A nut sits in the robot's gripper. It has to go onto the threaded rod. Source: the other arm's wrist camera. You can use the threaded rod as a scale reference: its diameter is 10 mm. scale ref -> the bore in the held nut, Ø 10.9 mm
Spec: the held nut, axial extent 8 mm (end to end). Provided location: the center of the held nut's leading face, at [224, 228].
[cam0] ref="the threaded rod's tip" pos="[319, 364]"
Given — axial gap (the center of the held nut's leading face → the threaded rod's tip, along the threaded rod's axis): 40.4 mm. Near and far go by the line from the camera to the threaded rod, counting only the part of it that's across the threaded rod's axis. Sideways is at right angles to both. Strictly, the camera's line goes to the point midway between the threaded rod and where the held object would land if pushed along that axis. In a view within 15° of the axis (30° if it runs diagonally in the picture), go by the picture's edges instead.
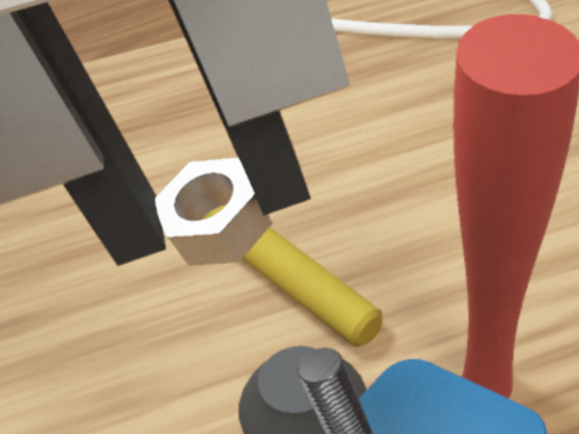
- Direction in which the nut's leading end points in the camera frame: [0.22, 0.54, 0.81]
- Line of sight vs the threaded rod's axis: 44°
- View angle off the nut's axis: 47°
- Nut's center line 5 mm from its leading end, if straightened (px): [213, 206]
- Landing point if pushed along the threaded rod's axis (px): [293, 373]
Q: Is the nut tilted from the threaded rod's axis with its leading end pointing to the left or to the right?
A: Right
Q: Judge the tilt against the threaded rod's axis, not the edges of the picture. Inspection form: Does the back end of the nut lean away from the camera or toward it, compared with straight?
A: The back end leans 8° toward the camera.
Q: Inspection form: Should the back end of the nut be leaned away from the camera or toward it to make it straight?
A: The back end should be leaned 8° away from the camera.
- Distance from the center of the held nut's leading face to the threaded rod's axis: 5.6 mm
